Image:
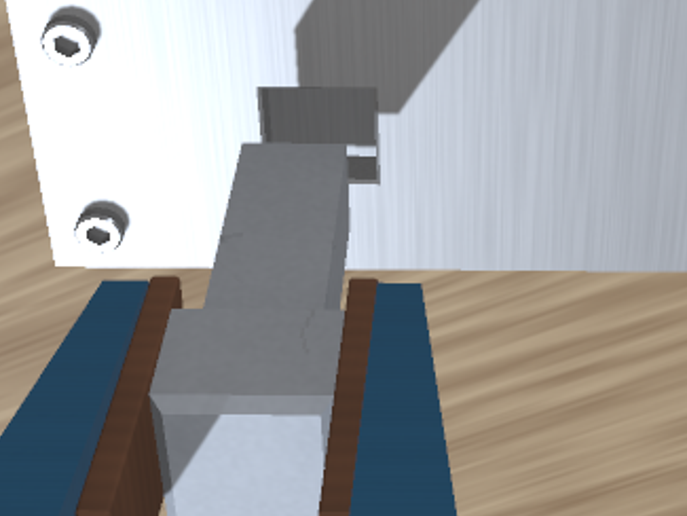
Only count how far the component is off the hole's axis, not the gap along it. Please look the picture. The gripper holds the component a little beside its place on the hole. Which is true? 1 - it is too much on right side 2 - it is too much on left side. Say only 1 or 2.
2
